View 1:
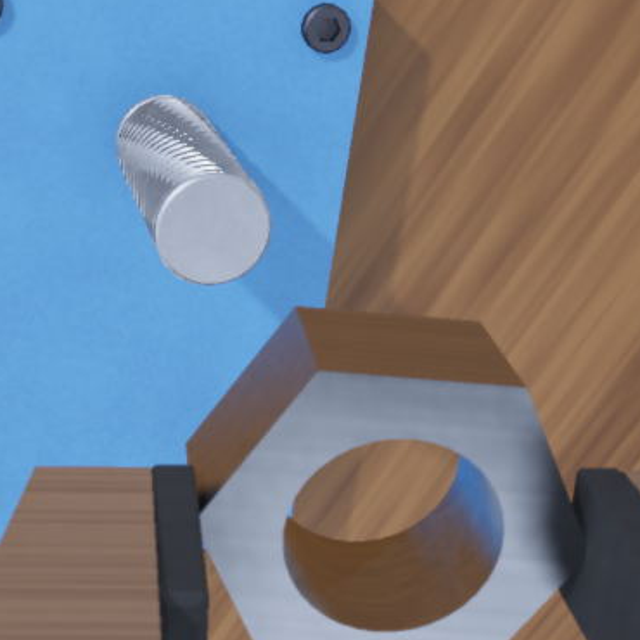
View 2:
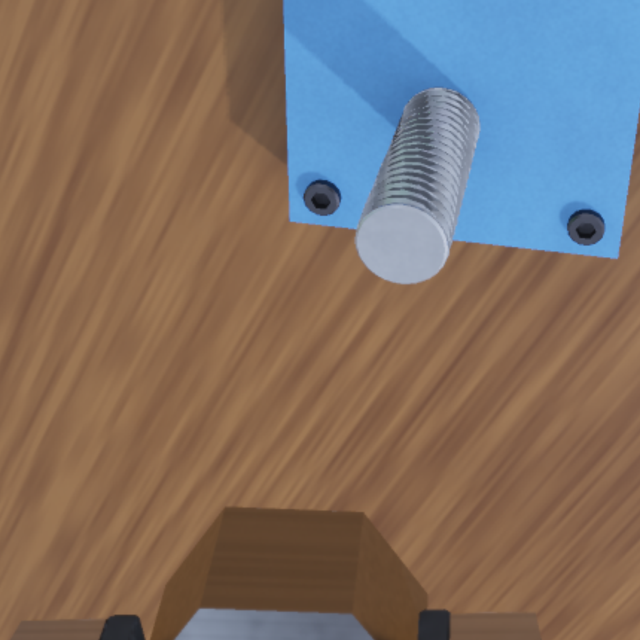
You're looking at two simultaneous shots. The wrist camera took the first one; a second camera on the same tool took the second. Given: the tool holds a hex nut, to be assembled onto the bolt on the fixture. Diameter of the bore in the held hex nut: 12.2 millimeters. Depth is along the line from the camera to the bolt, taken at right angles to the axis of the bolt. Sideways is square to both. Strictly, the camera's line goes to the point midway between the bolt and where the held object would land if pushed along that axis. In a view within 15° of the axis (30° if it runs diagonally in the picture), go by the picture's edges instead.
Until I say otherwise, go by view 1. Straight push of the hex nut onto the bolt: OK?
No. Tilt the hex nut's tail end 4.9° to the right and 4.7° further from the camera, pivoting on its leading end. Move the hex nut 0.0011 m to the left and 0.0019 m further from the camera. Then push it straight on.
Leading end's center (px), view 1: (361, 455)
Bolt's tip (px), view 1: (214, 231)
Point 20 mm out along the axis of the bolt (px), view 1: (257, 306)
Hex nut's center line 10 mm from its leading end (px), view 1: (392, 536)
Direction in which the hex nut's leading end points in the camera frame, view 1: [0.00, -0.37, 0.93]
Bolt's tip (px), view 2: (400, 246)
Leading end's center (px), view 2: (297, 586)
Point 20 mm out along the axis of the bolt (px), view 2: (368, 346)
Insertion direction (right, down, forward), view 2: [0.11, -0.50, 0.86]
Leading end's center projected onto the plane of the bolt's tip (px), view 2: (401, 261)
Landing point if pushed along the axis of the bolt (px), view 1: (215, 210)
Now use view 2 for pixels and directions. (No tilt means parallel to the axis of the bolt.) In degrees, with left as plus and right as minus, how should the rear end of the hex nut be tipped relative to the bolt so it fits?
+6.8°
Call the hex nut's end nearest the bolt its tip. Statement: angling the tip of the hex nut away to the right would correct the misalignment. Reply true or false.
true
